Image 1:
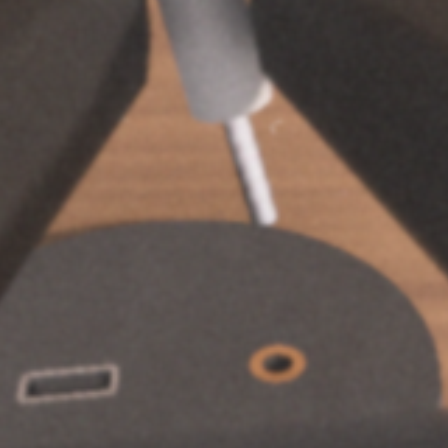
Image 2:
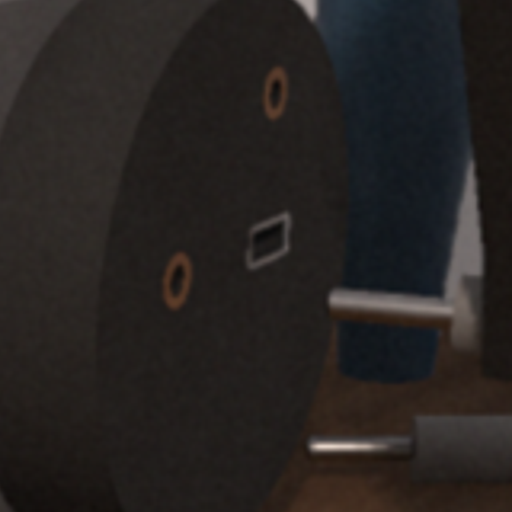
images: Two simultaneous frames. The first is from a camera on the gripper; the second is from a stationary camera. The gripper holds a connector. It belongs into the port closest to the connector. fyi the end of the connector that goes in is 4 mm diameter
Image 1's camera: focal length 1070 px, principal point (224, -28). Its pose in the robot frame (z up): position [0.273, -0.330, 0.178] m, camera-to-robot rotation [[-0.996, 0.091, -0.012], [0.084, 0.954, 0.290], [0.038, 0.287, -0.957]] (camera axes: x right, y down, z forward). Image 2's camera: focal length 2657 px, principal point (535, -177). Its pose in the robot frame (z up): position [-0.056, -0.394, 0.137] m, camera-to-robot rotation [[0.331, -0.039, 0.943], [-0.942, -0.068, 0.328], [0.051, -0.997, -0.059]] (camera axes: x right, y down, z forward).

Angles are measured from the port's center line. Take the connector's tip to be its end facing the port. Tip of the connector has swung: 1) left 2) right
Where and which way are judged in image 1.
2

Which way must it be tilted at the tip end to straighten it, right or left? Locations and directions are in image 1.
left

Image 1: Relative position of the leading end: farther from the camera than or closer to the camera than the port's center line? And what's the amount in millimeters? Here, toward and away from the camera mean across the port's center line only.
Farther, 0.2 mm

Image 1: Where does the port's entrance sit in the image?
(277, 363)

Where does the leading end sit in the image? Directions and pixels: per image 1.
(265, 220)

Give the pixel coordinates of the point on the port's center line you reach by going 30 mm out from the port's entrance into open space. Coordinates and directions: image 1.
(261, 171)

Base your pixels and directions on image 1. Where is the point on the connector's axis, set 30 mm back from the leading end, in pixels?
(207, 17)

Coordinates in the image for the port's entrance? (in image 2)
(177, 281)

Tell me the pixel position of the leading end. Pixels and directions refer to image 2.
(328, 303)

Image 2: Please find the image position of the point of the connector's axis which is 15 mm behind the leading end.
(437, 313)

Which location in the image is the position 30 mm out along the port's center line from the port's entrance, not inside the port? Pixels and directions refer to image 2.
(379, 309)

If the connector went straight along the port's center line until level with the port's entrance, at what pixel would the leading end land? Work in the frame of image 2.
(177, 282)

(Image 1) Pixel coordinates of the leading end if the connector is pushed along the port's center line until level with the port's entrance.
(277, 362)

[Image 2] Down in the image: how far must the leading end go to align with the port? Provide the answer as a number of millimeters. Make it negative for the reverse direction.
-0.2
